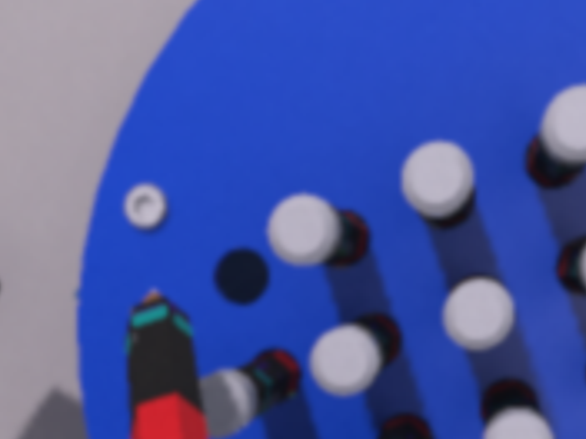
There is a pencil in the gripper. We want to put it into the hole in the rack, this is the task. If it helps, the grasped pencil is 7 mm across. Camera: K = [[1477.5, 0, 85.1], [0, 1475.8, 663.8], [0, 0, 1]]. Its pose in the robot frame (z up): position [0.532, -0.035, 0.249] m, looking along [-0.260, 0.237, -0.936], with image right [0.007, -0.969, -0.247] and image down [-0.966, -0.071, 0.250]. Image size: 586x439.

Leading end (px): (153, 293)
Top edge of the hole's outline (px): (242, 247)
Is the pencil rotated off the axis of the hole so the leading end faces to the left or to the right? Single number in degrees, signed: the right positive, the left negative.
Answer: -13
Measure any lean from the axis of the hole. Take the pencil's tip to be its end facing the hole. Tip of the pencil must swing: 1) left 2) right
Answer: 2
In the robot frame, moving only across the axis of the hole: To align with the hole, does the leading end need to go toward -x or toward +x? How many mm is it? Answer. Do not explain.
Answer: 2 mm +x
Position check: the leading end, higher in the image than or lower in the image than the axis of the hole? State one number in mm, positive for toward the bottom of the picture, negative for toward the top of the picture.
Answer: 2
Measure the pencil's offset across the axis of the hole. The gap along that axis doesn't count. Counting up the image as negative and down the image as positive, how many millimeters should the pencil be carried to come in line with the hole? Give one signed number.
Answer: -2 mm
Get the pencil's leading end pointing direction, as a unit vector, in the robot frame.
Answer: [0.34, 0.23, -0.91]
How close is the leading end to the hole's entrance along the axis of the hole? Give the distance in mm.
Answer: Can't tell exactly when looking along the axis: probably 37 to 59 mm. A look from the side would help.
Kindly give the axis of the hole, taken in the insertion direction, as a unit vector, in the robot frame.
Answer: [0.00, 0.00, -1.00]
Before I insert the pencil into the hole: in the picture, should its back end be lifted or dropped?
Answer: Lifted
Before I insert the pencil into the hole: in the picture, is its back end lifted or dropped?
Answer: Dropped
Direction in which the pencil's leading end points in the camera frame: [0.00, -0.58, 0.82]
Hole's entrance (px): (241, 276)
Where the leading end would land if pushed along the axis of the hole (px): (227, 288)
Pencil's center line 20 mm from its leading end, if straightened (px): (111, 296)
